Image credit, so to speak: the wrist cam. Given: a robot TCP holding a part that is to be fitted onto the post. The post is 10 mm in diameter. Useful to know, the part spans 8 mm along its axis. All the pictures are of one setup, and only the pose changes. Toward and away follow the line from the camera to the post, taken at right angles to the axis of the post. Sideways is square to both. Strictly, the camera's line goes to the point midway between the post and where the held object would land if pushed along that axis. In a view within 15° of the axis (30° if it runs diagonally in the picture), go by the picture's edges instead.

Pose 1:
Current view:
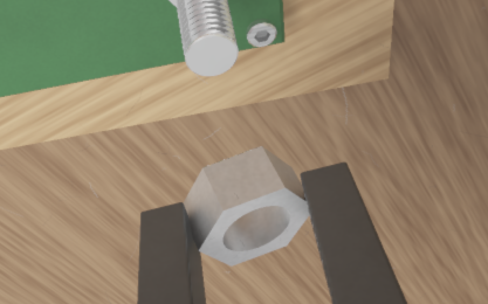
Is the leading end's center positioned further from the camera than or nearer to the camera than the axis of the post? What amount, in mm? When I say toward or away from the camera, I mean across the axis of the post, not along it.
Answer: 0 mm
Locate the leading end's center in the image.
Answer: [235, 186]

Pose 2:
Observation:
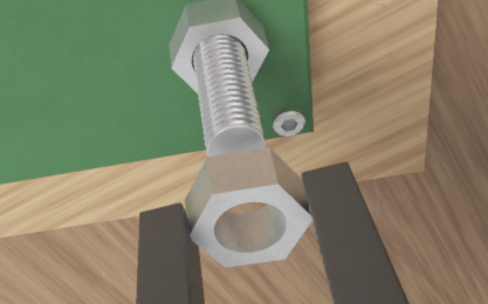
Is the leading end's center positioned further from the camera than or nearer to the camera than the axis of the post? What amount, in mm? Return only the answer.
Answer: 0 mm
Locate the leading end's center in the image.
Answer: [243, 189]

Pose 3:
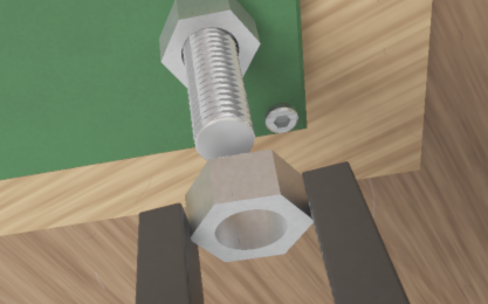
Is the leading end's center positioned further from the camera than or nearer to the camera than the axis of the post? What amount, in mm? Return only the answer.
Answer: 2 mm further
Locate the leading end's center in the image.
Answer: [243, 185]

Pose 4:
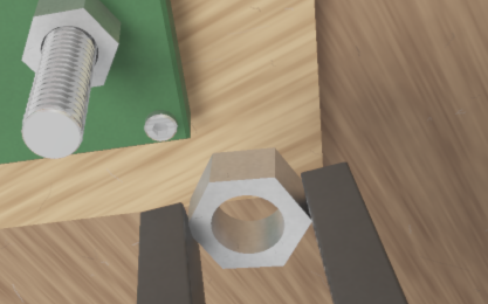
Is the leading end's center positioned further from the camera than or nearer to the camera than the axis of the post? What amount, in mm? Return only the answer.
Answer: 5 mm further
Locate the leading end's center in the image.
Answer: [249, 193]

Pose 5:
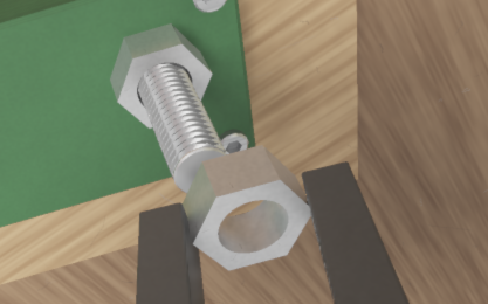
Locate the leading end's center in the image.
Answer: [237, 190]
